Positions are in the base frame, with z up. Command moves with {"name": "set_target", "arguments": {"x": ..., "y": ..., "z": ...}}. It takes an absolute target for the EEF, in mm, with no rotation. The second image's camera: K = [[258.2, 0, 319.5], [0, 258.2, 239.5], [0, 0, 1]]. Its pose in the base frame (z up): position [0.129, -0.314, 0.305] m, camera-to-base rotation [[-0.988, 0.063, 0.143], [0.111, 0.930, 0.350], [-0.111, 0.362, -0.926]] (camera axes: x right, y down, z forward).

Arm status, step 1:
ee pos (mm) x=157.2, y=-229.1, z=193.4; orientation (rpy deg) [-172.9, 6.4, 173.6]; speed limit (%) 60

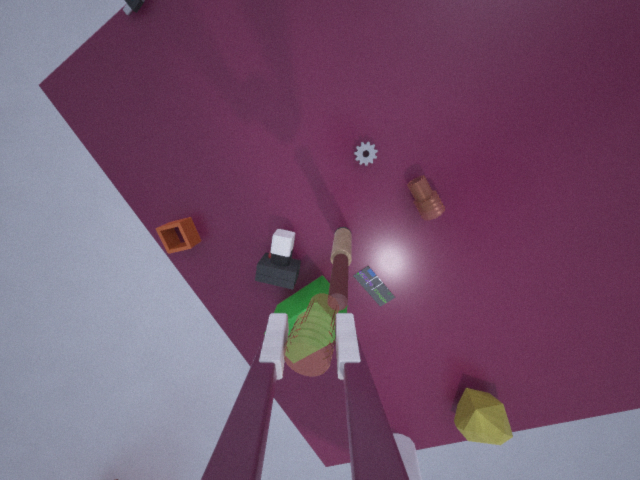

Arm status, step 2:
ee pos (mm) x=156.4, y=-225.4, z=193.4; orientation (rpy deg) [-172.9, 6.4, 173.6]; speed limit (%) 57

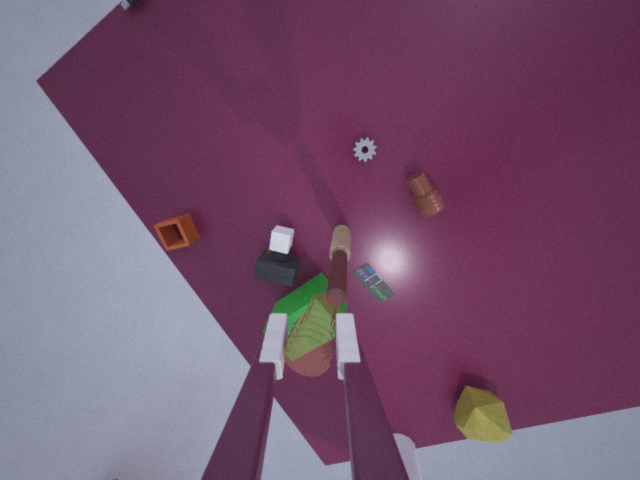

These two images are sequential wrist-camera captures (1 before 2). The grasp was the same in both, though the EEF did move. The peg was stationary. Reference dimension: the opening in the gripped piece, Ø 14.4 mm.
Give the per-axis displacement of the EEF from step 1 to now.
x=-0.8, y=3.7, z=0.0
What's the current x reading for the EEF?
156.4 mm
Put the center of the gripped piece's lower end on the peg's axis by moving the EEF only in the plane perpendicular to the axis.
{"name": "set_target", "arguments": {"x": 150.9, "y": -221.2, "z": 193.4}}
